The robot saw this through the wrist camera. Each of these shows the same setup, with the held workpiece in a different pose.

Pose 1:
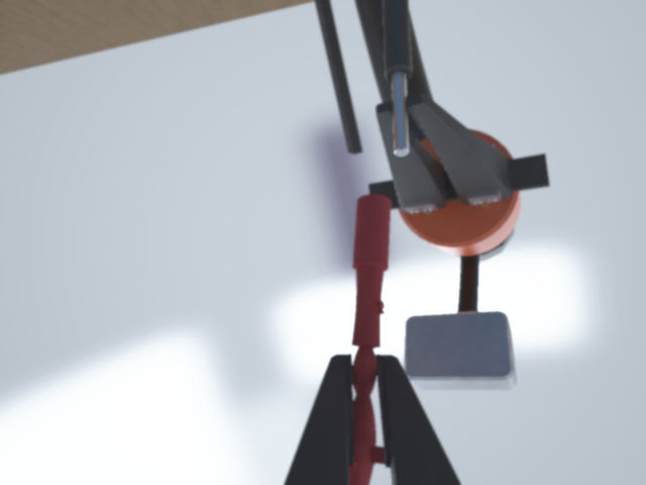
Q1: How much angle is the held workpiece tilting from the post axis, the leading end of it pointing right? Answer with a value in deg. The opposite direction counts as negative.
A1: 4
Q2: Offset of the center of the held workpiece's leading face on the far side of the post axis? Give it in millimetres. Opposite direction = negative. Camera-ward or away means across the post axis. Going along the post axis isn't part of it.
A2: 2.2
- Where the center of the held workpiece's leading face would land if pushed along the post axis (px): (373, 157)
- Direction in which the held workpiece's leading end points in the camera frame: [0.08, -0.94, 0.32]
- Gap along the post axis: 16.3 mm

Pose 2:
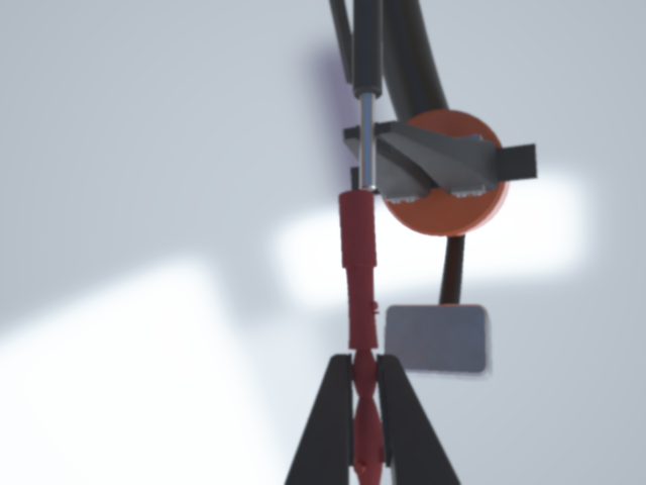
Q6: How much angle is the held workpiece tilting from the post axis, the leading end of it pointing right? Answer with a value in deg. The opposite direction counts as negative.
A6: -3
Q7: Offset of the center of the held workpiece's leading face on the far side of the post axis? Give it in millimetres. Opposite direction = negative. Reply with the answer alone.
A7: 1.2
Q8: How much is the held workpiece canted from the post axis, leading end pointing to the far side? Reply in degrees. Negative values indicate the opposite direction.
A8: 0
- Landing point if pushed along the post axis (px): (356, 190)
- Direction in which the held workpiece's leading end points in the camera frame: [-0.04, -0.98, 0.17]
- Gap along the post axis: 1.3 mm

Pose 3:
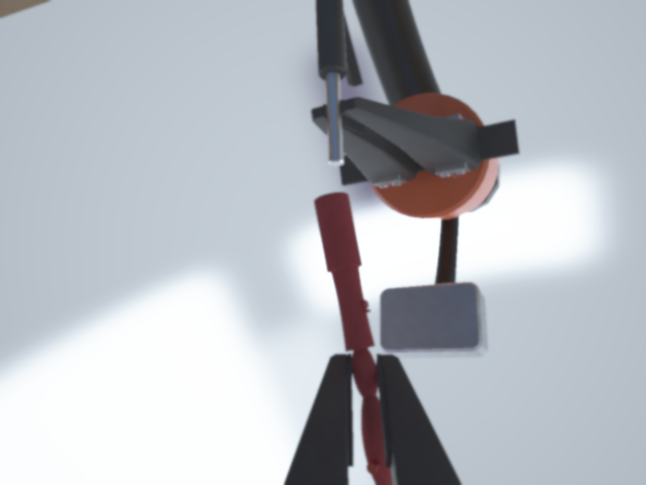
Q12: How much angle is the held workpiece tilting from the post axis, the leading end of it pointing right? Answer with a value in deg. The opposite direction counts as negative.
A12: -8
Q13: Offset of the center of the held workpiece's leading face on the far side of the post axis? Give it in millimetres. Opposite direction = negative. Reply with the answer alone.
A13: -2.4
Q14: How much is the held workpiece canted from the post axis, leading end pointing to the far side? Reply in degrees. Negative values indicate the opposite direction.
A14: 0
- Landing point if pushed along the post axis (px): (329, 161)
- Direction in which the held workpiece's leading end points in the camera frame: [-0.18, -0.96, 0.19]
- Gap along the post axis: 12.2 mm

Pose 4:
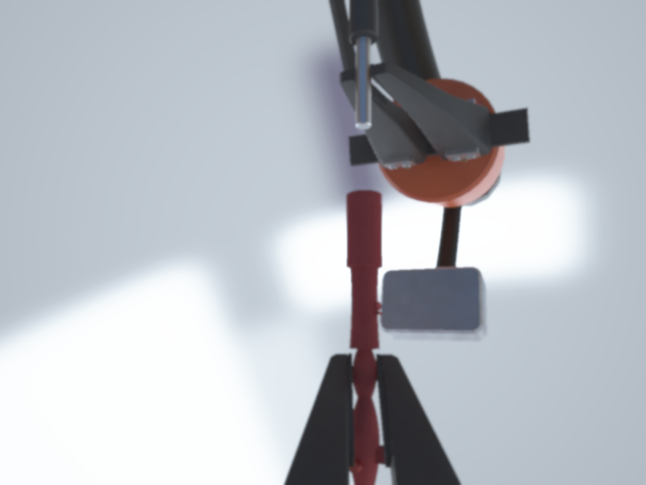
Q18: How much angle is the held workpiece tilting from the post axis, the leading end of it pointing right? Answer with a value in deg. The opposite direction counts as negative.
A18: 0
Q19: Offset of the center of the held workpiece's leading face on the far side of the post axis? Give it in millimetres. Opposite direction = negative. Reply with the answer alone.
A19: -1.8
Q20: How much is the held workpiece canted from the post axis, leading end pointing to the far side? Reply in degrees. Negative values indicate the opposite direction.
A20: 0
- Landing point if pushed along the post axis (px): (364, 124)
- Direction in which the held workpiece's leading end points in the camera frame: [0.01, -0.98, 0.18]
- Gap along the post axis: 24.0 mm

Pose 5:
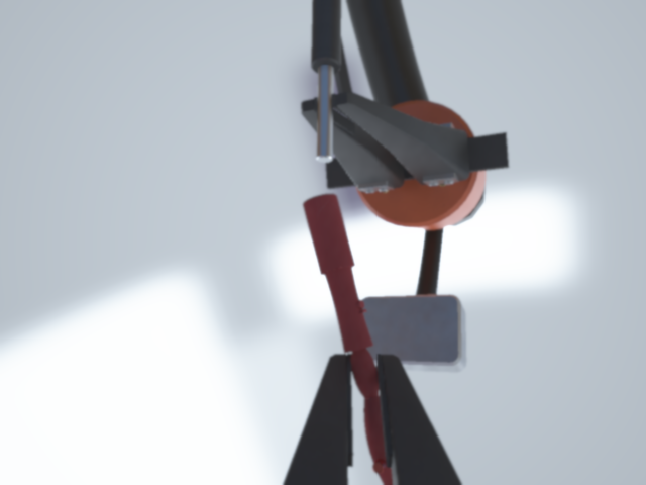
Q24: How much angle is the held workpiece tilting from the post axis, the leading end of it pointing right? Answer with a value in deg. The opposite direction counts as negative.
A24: -15
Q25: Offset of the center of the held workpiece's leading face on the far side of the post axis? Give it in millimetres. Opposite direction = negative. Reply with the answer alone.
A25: 4.9
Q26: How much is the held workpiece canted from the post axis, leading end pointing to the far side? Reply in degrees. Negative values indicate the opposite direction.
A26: -1
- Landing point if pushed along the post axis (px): (320, 165)
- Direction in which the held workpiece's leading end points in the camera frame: [-0.25, -0.95, 0.18]
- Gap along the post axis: 11.6 mm

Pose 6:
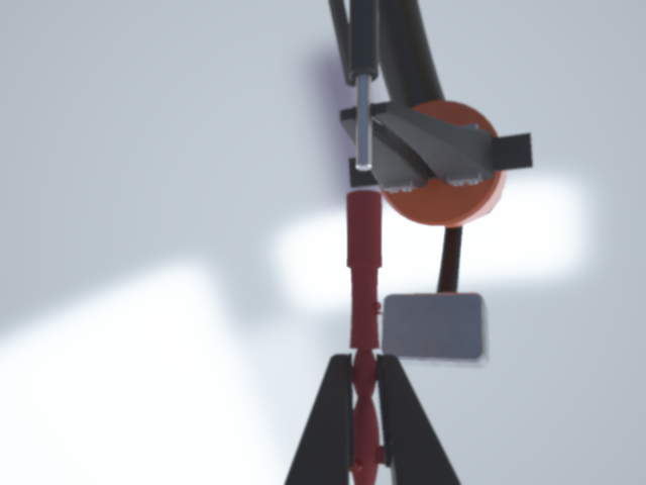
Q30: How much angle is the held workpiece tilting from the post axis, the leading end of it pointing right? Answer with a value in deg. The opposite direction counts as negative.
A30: 0
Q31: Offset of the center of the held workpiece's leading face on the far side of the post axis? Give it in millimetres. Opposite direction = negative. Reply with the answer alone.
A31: 0.0
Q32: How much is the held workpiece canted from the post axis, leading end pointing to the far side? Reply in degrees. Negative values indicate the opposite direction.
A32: 0
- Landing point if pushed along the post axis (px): (364, 168)
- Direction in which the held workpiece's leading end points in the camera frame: [0.01, -0.98, 0.18]
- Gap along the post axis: 8.9 mm

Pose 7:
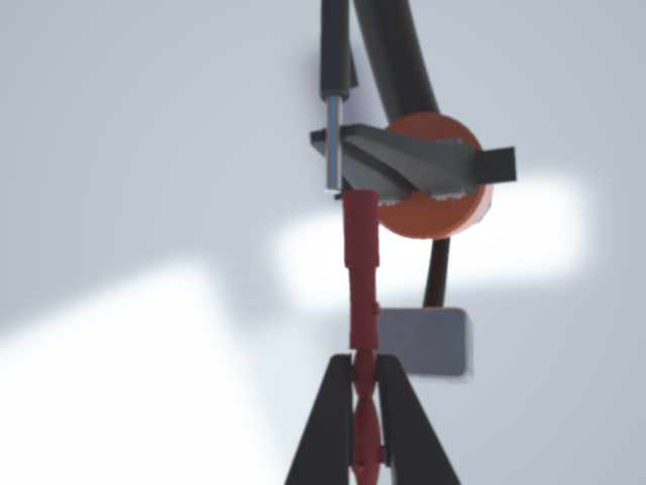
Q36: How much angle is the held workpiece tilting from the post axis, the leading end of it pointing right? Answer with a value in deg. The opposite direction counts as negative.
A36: -1
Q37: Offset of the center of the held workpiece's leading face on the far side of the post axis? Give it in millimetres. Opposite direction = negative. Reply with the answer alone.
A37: 0.9
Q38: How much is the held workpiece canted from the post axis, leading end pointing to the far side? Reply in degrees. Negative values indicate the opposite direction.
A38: -1
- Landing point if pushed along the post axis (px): (360, 192)
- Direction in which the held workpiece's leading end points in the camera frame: [-0.01, -0.99, 0.16]
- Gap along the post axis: 0.3 mm

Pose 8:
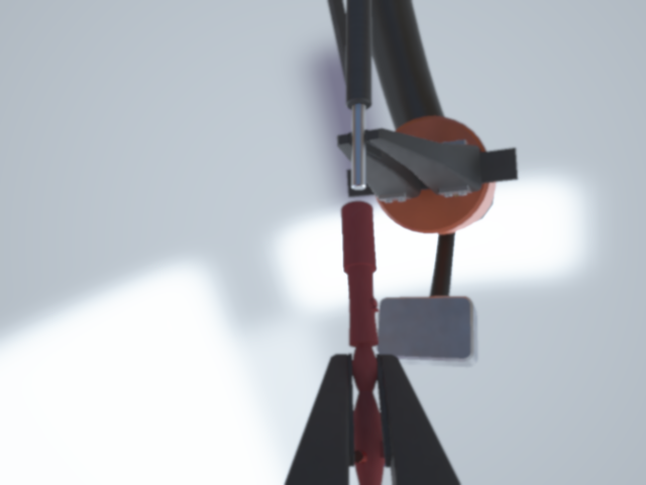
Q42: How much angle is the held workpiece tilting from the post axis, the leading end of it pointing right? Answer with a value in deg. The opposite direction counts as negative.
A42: -2
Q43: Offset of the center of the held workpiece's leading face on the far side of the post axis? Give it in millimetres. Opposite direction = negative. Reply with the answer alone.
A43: -3.9
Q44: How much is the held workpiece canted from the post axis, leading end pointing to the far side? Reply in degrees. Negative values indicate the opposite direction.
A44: 17
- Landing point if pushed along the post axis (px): (356, 184)
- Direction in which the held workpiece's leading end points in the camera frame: [-0.02, -0.89, 0.45]
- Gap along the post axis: 8.9 mm
